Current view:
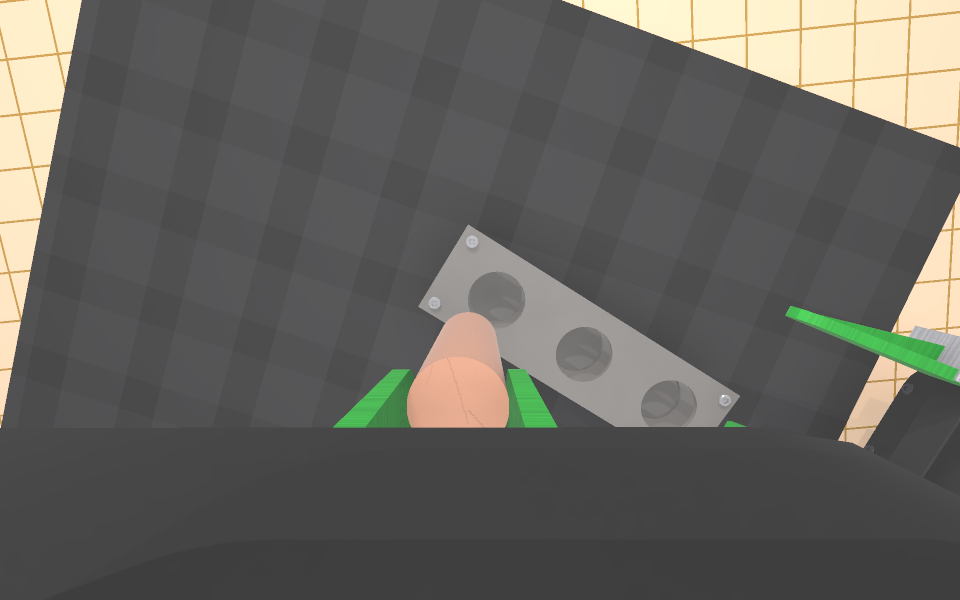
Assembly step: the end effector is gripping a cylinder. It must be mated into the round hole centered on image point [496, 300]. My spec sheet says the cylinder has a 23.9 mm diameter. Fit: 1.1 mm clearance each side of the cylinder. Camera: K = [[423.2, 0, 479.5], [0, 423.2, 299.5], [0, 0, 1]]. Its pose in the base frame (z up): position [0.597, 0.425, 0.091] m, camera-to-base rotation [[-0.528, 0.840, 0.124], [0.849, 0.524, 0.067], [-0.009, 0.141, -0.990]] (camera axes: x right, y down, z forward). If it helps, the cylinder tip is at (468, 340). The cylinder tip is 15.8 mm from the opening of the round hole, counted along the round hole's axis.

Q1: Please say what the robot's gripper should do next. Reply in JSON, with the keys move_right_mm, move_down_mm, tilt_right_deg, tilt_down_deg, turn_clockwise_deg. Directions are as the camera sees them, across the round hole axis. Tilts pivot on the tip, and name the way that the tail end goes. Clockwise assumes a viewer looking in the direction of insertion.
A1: {"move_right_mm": 12.3, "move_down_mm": -14.6, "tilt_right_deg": 0, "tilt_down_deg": 2, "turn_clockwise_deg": 0}
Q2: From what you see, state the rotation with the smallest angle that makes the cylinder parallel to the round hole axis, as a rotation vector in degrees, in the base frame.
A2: [-1, 2, 0]
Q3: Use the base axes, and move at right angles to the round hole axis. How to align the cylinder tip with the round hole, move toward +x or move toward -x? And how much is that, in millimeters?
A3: 18.9 mm -x
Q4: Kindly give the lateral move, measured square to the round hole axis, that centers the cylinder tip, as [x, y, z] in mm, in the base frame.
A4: [-18.9, 2.7, 0.0]
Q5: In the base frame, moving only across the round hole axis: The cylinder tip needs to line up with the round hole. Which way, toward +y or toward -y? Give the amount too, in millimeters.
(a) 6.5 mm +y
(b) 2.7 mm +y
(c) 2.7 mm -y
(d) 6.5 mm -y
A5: b
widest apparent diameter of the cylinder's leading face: 57 px
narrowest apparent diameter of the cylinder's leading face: 56 px
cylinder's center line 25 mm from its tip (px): (466, 353)
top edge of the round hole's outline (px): (496, 271)
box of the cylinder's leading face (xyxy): [439, 312, 496, 367]
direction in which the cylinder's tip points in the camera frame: [0.00, -0.10, 1.00]
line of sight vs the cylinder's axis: 11.3°
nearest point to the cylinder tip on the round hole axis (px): (497, 305)
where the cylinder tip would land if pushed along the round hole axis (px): (469, 332)
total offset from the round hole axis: 19.1 mm
